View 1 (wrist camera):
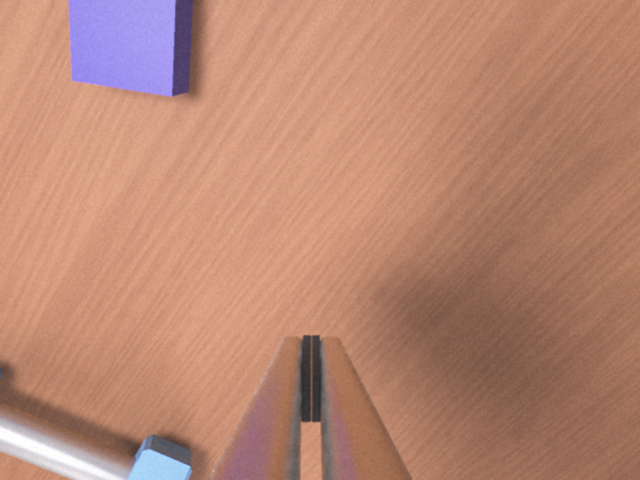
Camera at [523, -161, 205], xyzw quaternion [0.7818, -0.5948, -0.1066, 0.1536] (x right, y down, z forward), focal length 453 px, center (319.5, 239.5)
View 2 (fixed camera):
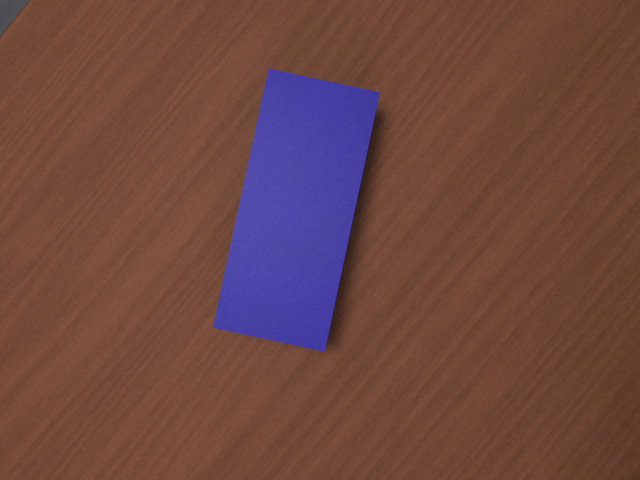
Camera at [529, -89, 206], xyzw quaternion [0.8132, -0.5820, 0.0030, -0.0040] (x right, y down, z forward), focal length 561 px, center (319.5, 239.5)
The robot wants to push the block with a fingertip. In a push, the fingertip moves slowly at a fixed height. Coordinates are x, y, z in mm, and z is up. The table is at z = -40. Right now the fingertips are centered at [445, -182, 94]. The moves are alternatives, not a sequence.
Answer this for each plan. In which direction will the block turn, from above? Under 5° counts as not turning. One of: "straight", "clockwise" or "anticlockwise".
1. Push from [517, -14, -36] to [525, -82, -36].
anticlockwise
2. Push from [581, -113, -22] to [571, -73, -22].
anticlockwise
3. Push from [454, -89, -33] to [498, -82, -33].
straight
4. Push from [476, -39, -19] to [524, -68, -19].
anticlockwise
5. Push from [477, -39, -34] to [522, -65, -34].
anticlockwise
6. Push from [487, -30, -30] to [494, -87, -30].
anticlockwise
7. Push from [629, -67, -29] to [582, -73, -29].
straight
